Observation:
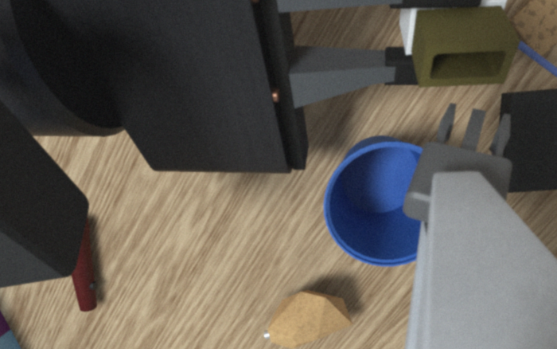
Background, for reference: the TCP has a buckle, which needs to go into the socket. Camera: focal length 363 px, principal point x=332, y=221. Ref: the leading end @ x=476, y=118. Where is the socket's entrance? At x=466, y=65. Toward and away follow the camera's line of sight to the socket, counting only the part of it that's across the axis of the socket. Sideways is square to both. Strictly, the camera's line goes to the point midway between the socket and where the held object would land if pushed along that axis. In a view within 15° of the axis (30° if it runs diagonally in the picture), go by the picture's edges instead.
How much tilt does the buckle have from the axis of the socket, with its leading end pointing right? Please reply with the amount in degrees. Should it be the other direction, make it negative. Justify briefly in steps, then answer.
Leading end at x=476, y=118
20 mm back along its center line: x=464, y=163
If it were straight, that would be at x=492, y=166
The difference has a component of 25.7 px left
At about 3.9 px/mm, that's 25.7 / 3.9 = 6.6 mm
Its tail end leans asin(6.6 / 20) = 19° that way, so its leading end points right
So: 19
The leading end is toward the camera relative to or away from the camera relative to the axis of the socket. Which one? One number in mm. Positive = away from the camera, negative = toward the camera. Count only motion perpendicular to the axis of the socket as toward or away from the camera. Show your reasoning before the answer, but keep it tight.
Leading end at x=476, y=118, socket at x=466, y=65
Gap along the axis ≈ 7.8 mm
Pushed straight in, it lands at x=471, y=102
Its miss has a component of 35.3 px away from the camera
Scale that way ≈ 2.59 px/mm
Offset = 35.3 / 2.59 = 13.6 mm
So: 13.6
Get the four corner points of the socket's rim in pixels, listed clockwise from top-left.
x=433, y=54, x=507, y=50, x=498, y=76, x=429, y=79
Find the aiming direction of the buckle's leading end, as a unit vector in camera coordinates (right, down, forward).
[0.38, -0.77, 0.51]
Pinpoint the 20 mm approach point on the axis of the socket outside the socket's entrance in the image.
x=483, y=109
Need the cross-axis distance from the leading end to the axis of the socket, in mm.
13.8
